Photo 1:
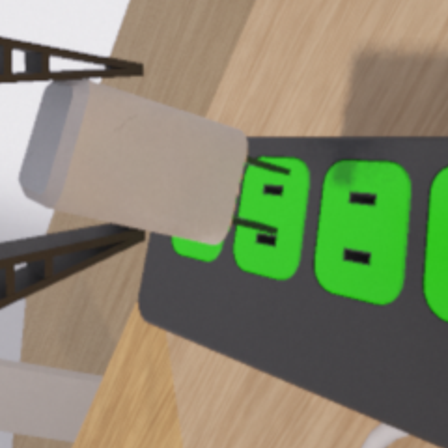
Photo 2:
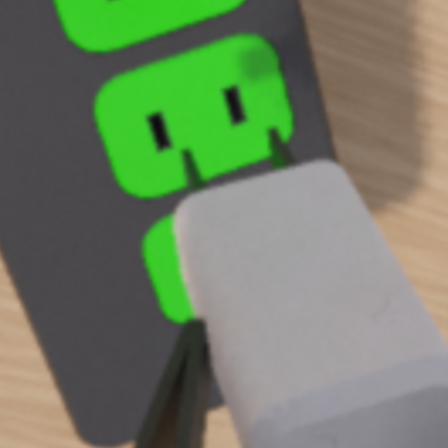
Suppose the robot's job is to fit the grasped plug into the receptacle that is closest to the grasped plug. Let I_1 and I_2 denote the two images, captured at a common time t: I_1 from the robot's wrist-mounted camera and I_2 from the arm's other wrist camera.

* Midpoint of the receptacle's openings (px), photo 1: (359, 227)
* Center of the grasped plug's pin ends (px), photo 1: (275, 199)
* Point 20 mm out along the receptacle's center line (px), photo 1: (296, 210)
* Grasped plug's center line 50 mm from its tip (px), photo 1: (79, 145)
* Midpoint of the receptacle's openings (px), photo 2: (197, 118)
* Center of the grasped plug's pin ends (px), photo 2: (230, 154)
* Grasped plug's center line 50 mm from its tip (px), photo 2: (345, 403)
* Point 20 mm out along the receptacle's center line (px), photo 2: (228, 188)
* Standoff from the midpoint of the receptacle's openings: 2.06 cm
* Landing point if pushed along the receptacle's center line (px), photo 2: (198, 84)
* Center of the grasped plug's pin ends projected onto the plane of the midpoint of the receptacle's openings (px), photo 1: (338, 216)
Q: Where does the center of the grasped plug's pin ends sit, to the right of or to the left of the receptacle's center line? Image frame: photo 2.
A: Right
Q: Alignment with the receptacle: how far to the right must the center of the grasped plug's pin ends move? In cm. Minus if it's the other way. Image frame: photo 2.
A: -0.23
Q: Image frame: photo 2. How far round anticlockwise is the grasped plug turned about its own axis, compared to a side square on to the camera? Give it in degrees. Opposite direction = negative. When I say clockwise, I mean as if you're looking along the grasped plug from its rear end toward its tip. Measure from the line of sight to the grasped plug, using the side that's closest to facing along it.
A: -14
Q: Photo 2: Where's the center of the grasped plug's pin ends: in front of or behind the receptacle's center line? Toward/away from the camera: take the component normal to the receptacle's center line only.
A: In front
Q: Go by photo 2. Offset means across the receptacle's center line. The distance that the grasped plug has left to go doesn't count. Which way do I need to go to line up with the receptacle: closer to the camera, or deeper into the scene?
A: Deeper into the scene.
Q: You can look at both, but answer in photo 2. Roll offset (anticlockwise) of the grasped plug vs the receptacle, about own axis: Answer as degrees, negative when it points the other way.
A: -7
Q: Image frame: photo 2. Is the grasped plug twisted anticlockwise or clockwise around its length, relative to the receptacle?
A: Clockwise
